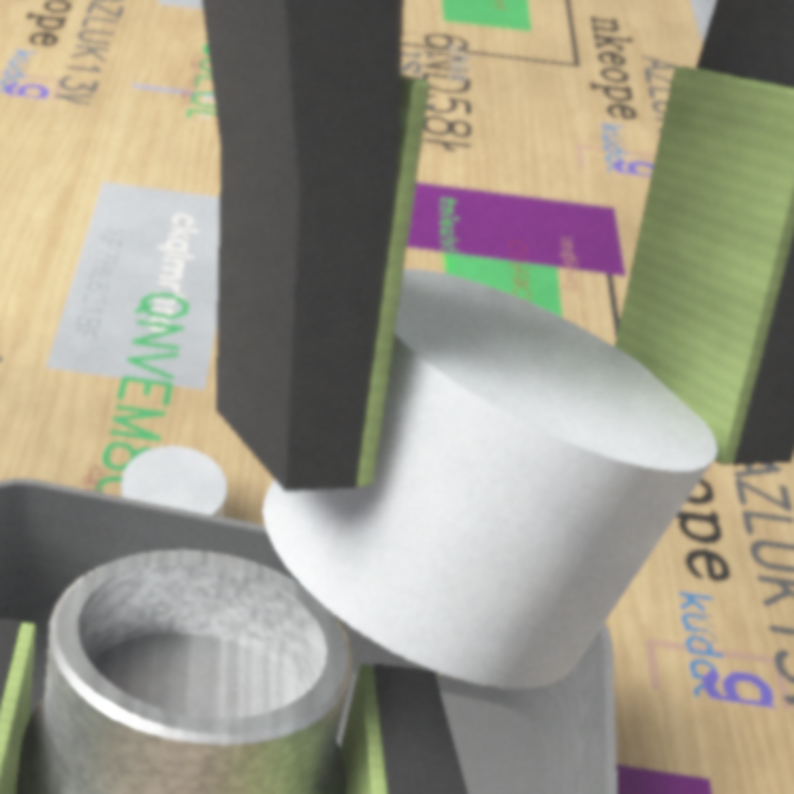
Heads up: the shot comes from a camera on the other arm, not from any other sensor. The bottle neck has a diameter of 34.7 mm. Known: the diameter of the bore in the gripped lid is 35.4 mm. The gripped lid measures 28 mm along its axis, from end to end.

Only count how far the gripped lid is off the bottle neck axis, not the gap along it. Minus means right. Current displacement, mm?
-23.0 mm
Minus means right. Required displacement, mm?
23.0 mm
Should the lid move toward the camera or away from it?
toward
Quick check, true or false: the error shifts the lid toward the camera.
False
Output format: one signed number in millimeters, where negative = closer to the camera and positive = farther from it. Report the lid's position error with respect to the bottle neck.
10.8
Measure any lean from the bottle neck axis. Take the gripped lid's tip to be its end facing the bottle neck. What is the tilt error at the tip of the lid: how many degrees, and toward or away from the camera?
4° toward the camera
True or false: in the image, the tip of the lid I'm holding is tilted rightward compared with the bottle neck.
False
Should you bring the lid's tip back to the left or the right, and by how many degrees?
The right, 14°
